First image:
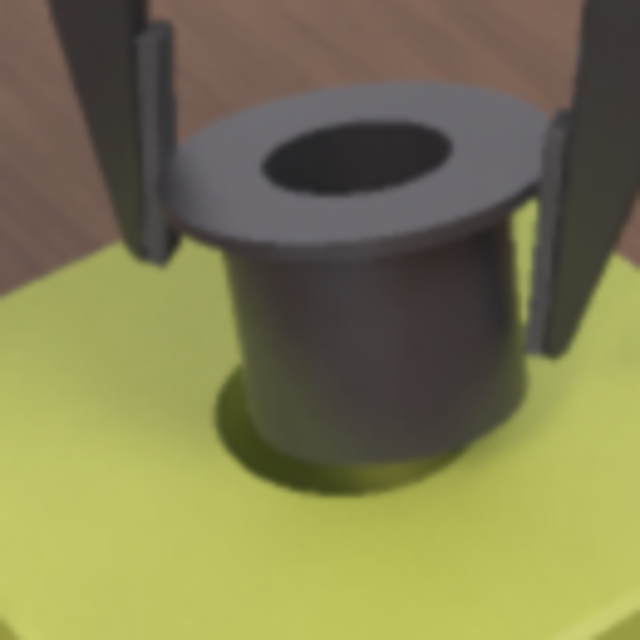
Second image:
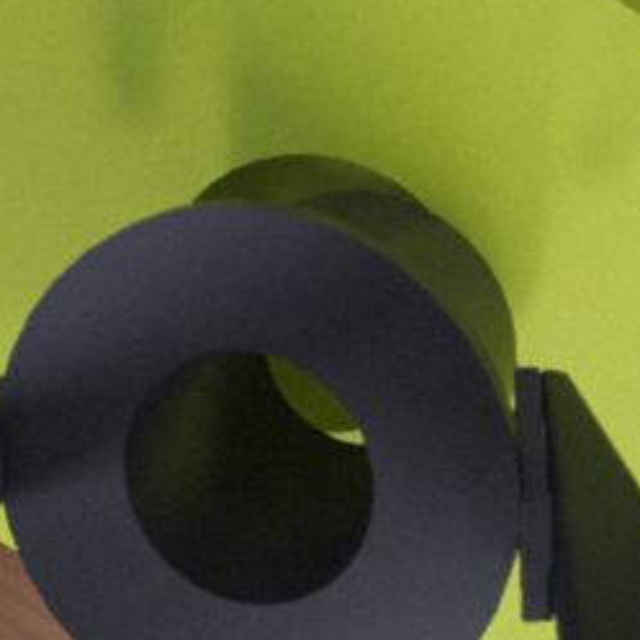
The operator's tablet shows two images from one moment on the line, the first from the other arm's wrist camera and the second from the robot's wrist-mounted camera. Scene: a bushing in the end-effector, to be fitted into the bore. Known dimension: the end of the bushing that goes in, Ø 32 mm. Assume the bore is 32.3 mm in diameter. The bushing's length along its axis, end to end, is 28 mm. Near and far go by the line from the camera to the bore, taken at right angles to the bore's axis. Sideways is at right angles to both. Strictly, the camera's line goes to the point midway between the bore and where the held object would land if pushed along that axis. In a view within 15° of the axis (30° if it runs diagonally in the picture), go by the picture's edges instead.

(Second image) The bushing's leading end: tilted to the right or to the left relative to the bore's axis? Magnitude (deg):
Right, 9.9 degrees

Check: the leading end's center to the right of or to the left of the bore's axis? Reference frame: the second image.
Right

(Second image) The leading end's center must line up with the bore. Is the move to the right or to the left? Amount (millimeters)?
Left, 6.4 mm

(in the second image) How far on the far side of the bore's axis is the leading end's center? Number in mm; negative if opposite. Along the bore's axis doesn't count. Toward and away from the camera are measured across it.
0.0

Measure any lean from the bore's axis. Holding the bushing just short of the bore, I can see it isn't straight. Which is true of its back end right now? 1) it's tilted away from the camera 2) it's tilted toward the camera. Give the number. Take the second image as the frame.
2

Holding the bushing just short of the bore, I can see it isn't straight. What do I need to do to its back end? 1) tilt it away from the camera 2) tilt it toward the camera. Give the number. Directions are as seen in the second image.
1

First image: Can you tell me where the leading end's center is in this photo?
(389, 395)

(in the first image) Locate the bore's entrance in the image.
(351, 405)

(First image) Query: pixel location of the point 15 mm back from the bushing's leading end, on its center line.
(372, 273)

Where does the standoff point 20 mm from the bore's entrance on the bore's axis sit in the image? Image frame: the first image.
(337, 262)

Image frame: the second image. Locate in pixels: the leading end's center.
(361, 345)

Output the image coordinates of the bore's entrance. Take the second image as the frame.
(313, 298)

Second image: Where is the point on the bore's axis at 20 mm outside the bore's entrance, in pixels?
(259, 410)

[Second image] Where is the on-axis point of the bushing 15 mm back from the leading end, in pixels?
(307, 407)

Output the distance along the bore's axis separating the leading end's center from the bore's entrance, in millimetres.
4.6 mm

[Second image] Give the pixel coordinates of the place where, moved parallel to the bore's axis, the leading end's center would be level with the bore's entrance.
(370, 322)

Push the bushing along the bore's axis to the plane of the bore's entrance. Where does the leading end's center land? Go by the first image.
(392, 426)
